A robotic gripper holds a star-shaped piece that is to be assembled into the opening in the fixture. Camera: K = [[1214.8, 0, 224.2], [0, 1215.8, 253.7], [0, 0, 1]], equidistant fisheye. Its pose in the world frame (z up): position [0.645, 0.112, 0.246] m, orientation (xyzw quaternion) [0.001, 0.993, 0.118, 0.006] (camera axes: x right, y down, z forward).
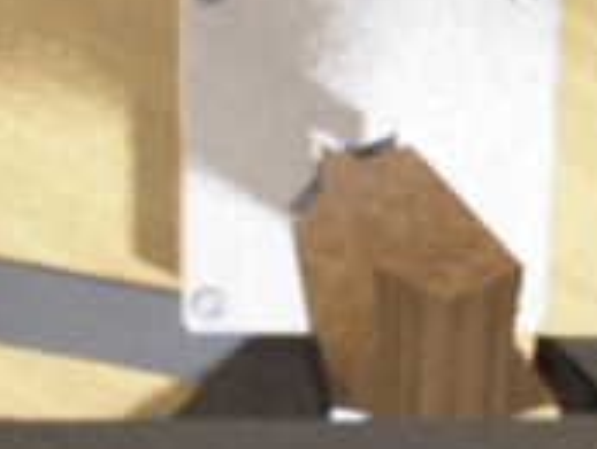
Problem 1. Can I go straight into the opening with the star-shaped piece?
Yes. It's lined up and straight, so slide it straight in.
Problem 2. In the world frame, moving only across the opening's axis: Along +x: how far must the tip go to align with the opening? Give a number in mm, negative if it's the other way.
0.0
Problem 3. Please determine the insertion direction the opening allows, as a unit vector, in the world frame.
[0.00, 0.00, -1.00]
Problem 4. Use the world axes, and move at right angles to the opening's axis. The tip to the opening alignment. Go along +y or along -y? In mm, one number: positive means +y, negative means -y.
0.0
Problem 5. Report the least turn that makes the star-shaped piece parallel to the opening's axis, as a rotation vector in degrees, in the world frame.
[0, 0, 0]
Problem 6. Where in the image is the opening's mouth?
(355, 188)
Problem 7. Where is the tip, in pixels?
(363, 203)
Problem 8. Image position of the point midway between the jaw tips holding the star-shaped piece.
(426, 353)
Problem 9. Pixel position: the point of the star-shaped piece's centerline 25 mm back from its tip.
(379, 236)
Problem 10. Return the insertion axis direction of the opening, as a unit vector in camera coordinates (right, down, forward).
[0.01, -0.23, 0.97]
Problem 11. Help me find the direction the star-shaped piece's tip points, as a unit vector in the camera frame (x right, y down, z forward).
[0.01, -0.24, 0.97]
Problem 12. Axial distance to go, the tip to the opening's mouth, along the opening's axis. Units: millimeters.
Hard to tell from nearly end-on: probably 0 to 18 mm. A side view would settle it.
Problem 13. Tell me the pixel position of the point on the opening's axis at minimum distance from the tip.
(363, 203)
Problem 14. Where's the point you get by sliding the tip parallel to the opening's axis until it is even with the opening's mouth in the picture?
(355, 188)
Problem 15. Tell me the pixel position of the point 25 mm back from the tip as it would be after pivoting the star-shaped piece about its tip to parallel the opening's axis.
(380, 236)
